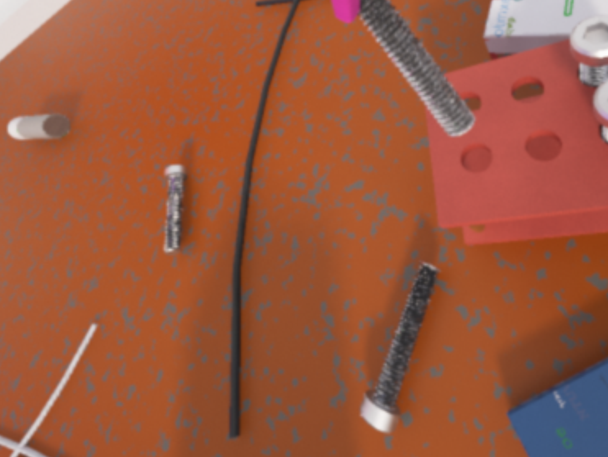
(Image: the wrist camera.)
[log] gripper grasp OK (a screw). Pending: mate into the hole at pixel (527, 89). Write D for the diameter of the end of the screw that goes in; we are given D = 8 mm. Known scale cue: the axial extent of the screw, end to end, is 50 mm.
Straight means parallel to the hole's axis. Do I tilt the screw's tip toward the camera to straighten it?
No.

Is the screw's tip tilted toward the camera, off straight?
Yes.

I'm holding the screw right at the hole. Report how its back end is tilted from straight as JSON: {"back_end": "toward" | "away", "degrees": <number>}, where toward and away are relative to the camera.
{"back_end": "away", "degrees": 31}

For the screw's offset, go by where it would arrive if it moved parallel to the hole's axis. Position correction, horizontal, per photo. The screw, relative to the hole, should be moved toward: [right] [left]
Right

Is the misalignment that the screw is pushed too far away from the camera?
No

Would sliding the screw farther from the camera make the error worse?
No

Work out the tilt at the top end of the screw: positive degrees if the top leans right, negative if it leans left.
-11°

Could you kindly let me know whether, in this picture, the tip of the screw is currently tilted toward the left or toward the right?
The tip is tilted toward the right.

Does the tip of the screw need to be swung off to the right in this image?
No.
